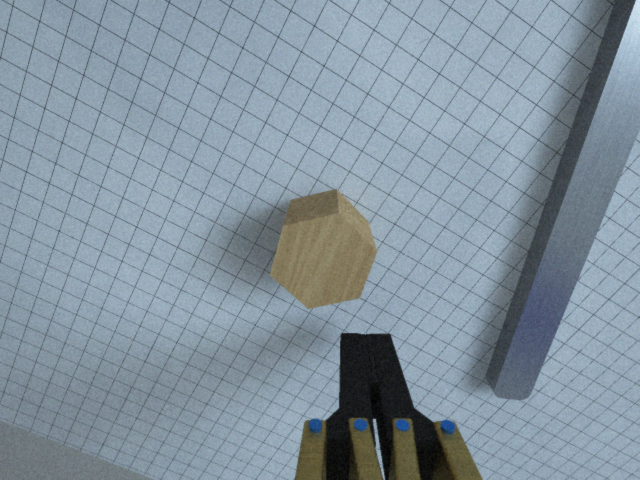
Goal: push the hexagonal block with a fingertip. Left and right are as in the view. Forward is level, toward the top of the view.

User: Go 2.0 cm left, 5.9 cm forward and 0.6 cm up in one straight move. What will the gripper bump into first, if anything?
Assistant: The hexagonal block
